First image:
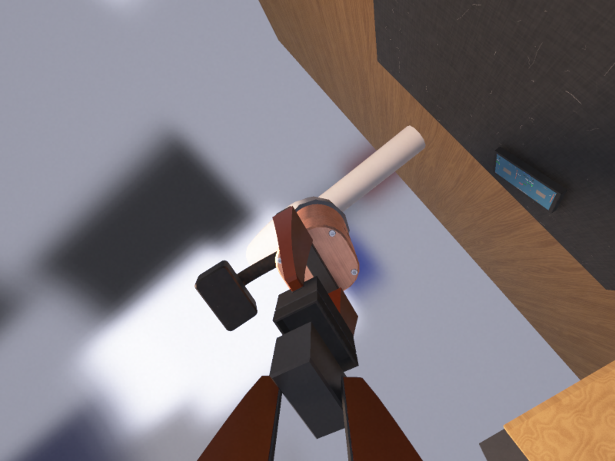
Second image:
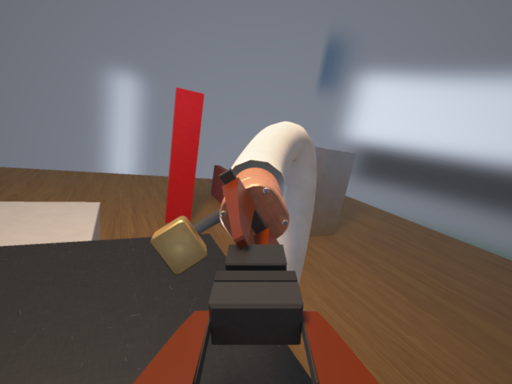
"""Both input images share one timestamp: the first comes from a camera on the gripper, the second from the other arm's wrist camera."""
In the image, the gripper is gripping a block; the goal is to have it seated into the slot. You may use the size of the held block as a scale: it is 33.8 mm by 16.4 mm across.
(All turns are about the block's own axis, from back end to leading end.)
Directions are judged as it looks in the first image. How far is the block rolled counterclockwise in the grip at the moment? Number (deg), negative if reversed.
+30
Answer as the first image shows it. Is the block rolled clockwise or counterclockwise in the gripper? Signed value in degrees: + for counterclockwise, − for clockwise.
+30
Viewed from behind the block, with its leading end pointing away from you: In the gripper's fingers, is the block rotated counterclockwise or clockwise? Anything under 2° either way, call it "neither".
Counterclockwise
